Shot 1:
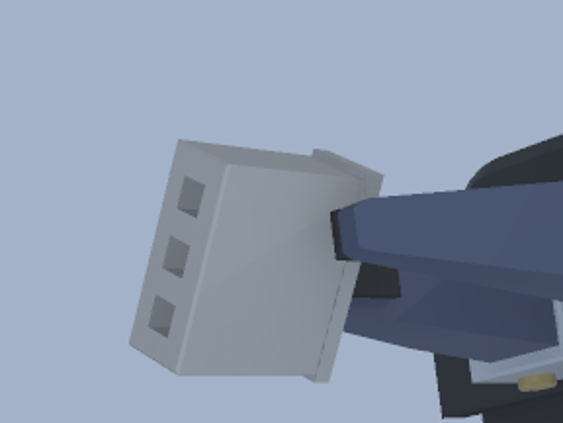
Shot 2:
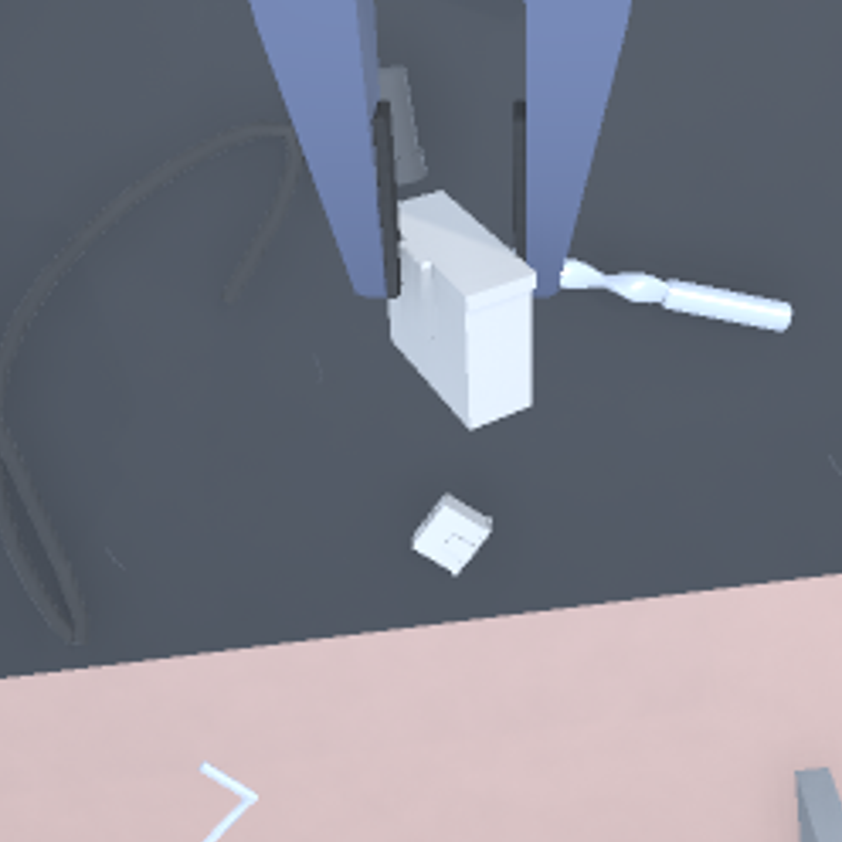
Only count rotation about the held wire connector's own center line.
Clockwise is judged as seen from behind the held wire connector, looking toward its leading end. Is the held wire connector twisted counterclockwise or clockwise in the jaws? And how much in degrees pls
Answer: 31.8° counterclockwise
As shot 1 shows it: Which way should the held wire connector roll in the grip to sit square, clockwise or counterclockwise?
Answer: Counterclockwise
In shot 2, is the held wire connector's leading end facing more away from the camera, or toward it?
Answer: Away
